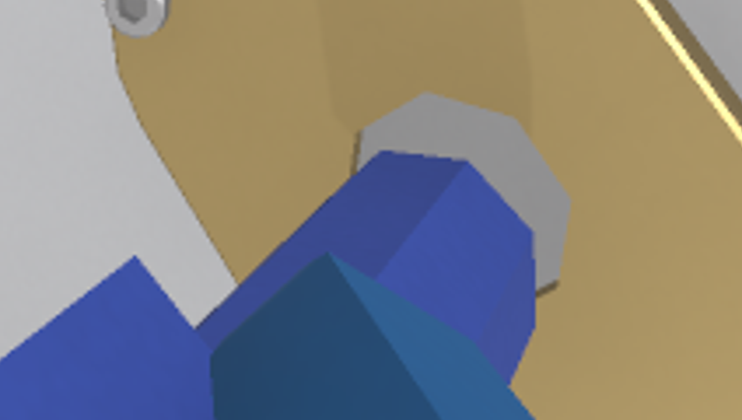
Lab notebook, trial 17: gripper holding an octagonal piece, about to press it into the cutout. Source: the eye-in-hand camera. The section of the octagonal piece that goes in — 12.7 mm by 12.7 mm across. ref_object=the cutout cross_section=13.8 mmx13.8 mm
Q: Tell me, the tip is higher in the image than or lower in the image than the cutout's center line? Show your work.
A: Tip at [425, 262], cutout at [453, 208]
Gap along the axis ≈ 6.7 mm
Pushed straight in, it lands at [451, 223]
Its miss has a component of 15.7 px down in the image
Scale that way ≈ 15.56 px/mm
Offset = 15.7 / 15.56 = 1.0 mm
So: Lower
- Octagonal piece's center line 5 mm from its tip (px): [406, 289]
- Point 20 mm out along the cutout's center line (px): [364, 339]
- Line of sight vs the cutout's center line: 24°
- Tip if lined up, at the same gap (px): [427, 246]
